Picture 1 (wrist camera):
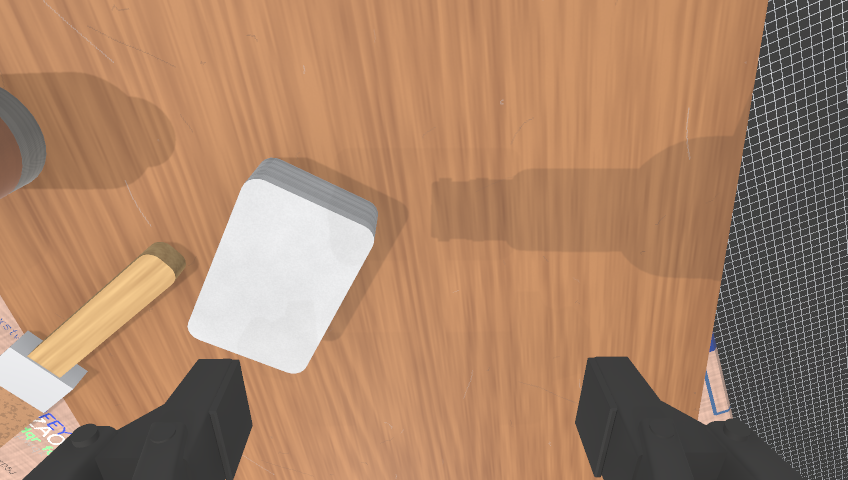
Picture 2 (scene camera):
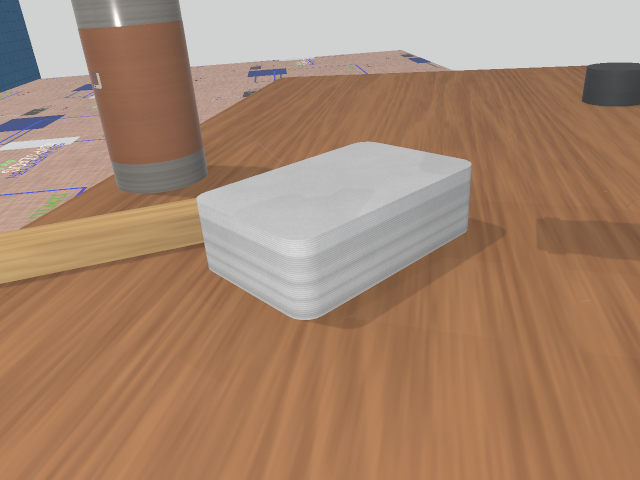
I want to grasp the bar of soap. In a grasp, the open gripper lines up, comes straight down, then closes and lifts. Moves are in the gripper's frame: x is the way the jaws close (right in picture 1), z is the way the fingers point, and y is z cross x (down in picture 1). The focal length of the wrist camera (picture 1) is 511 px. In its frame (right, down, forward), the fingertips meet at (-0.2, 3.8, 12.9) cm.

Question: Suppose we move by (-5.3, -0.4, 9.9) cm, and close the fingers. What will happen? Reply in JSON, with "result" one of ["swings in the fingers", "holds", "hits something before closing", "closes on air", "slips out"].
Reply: {"result": "holds"}

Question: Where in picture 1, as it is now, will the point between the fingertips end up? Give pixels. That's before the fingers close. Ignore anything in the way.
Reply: (287, 213)

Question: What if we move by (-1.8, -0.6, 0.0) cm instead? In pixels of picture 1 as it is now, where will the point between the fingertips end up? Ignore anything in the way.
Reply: (339, 374)

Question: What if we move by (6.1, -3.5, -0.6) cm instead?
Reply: (702, 286)

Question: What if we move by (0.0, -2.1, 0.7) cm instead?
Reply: (414, 304)
